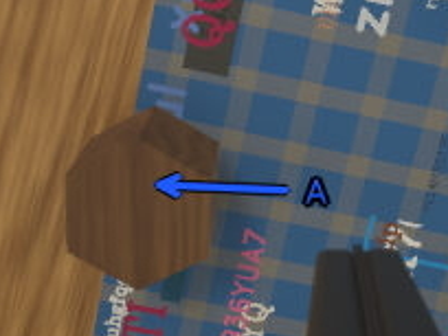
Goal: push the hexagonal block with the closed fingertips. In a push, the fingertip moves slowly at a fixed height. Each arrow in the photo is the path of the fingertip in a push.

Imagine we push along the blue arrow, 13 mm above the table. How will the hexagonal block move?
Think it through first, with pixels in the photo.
The push goes from [285, 190] to [159, 184].
In the photo, it goes mostly left.
The center of mass is at [147, 194]. Projected to the push's height, it's at [150, 186].
The push's line passes through the center of mass.
Pushing left, through the center of mass, slides it with almost no turn.
Answer: It slides along with almost no turn.
